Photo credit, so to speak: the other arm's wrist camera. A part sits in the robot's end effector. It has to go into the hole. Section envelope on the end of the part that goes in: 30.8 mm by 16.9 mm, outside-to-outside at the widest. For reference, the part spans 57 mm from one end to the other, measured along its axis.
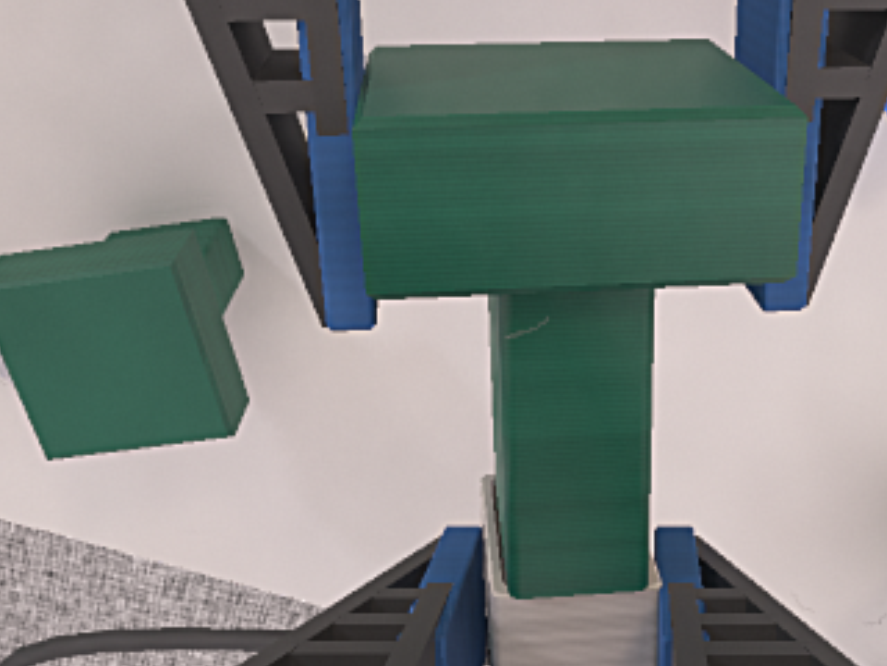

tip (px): x=566, y=530
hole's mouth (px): x=563, y=524
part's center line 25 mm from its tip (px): x=564, y=348
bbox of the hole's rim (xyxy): [490, 471, 650, 588]
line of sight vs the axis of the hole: 63°
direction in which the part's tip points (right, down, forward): [0.00, 0.90, 0.44]
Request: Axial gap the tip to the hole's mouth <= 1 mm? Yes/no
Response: yes
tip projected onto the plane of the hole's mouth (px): x=566, y=536
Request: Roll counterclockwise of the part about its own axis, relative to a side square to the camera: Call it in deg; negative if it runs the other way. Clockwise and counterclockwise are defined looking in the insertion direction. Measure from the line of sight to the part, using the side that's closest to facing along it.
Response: 6
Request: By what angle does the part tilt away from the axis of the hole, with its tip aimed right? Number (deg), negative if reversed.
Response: 0
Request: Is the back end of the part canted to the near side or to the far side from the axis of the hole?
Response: near side
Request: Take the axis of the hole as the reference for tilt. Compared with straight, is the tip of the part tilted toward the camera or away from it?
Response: The tip is tilted 3° away from the camera.
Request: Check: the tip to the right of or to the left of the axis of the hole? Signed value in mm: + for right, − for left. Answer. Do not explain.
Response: 0.4
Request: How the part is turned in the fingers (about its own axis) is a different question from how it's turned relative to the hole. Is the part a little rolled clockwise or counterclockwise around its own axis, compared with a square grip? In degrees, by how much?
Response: 0°
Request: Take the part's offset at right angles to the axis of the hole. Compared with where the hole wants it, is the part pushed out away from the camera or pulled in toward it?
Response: Pulled in
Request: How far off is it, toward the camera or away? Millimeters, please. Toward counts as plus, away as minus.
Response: +3.4 mm
